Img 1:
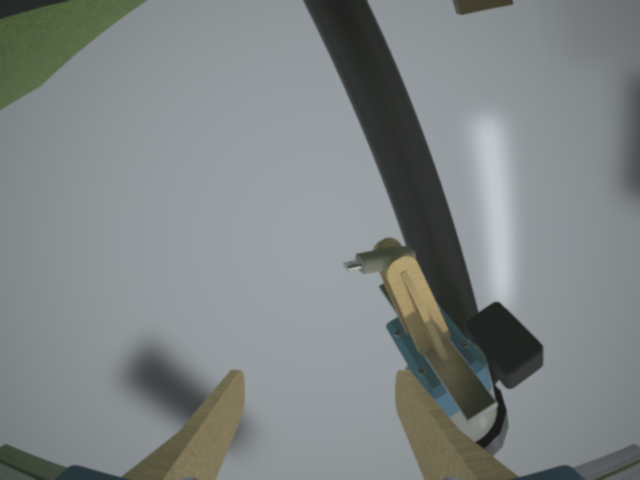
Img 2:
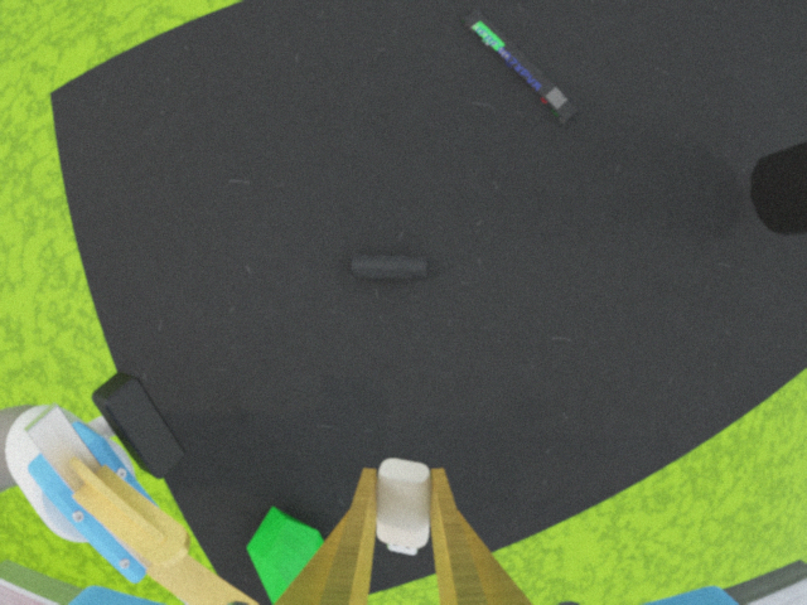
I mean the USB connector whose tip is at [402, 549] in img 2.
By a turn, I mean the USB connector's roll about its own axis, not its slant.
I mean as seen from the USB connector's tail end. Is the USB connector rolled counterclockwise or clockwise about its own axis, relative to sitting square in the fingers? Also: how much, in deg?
clockwise, 14°
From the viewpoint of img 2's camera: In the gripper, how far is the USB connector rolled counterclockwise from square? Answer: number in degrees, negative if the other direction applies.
-14
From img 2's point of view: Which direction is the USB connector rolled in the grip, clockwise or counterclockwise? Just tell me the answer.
clockwise
